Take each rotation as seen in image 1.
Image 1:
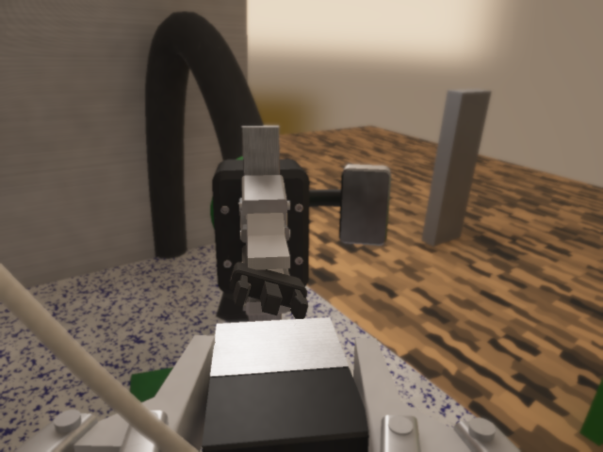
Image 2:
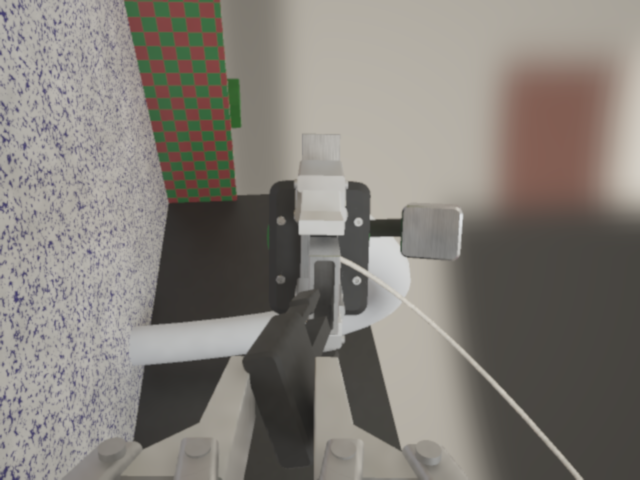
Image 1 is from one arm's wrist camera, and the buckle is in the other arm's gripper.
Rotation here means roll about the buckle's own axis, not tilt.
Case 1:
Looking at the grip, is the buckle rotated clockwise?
Yes
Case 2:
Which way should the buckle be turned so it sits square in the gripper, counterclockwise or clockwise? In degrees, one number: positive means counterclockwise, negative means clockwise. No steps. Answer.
18
